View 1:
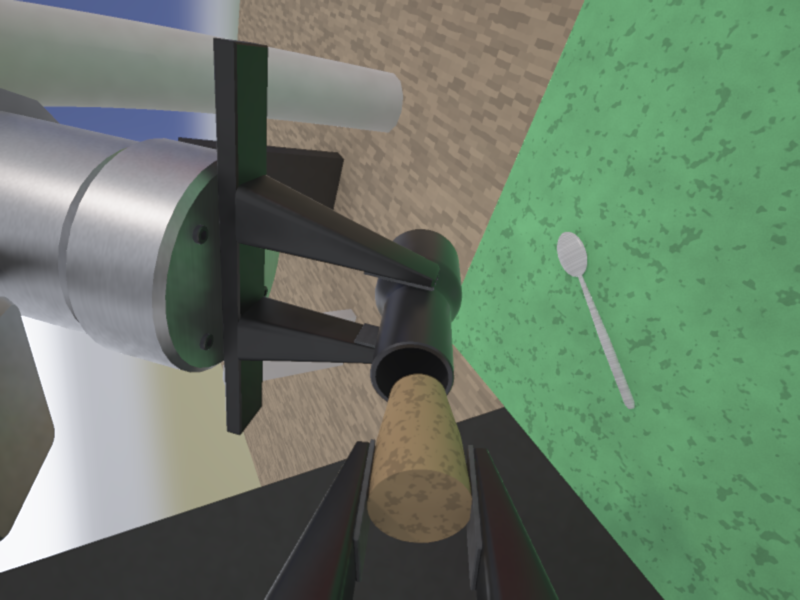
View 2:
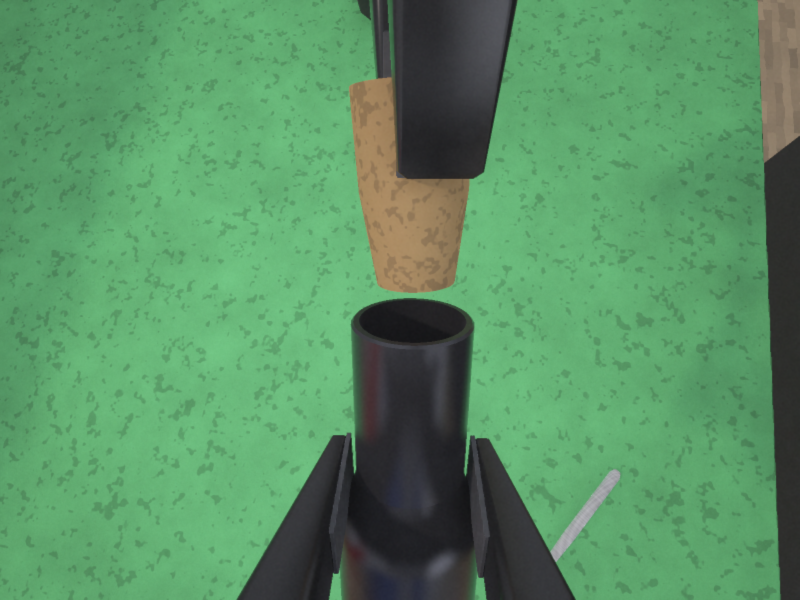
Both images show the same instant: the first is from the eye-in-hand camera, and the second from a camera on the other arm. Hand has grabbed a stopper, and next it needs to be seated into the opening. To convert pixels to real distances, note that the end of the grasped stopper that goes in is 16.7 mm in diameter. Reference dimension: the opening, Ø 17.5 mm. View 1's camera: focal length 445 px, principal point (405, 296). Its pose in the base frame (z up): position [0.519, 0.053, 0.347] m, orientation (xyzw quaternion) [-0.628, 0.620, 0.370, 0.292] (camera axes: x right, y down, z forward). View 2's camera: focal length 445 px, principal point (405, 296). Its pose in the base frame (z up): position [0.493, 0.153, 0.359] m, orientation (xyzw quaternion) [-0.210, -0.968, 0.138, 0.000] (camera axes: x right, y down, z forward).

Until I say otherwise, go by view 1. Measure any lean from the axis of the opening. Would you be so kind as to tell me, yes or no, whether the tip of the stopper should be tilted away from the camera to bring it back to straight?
No
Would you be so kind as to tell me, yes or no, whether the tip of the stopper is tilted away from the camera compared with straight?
Yes
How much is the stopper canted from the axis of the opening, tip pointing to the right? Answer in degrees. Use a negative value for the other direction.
-3
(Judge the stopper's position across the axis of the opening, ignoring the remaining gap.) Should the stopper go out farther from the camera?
No
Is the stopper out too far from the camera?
Yes
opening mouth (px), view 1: (411, 378)
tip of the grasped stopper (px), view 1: (418, 397)
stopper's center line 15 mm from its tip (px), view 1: (418, 446)
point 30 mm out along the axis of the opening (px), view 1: (403, 484)
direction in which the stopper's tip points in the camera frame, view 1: [0.01, -0.44, 0.90]
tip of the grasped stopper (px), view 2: (415, 281)
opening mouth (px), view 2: (412, 318)
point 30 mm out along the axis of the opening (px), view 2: (416, 121)
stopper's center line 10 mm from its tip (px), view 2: (414, 219)
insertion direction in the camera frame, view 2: [-0.01, 0.94, 0.35]
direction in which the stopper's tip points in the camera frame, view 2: [0.03, 0.95, 0.31]
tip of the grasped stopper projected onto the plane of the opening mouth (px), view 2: (415, 314)
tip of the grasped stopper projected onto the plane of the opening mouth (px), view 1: (419, 380)
